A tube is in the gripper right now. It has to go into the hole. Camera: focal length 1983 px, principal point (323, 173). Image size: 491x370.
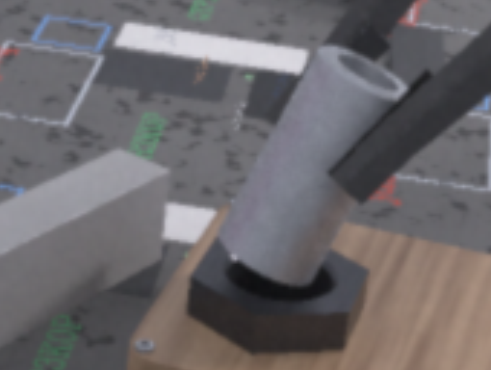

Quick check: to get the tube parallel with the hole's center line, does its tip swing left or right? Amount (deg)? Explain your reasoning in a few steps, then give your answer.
Tip at (264, 254)
50 mm back along its center line: (346, 110)
If it were straight, that would be at (285, 98)
The difference has a component of 62.8 px right
At about 3.54 px/mm, that's 62.8 / 3.54 = 17.7 mm
Its tail end leans asin(17.7 / 50) = 21° that way, so its tip points left
Final answer: 21° right
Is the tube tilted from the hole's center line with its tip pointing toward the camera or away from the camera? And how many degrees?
7° toward
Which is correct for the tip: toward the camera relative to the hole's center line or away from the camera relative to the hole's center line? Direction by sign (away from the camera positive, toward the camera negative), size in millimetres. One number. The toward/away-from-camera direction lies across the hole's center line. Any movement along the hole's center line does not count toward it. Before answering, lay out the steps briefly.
Tip at (264, 254), hole at (281, 272)
Gap along the axis ≈ 7.0 mm
Pushed straight in, it lands at (262, 275)
Its miss has a component of 5.7 px toward the camera
Scale that way ≈ 1.62 px/mm
Offset = 5.7 / 1.62 = 3.5 mm
Final answer: -3.5
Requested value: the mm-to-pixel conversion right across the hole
3.4
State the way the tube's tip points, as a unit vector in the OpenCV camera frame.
[-0.47, 0.83, 0.28]
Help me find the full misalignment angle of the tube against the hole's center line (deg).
22
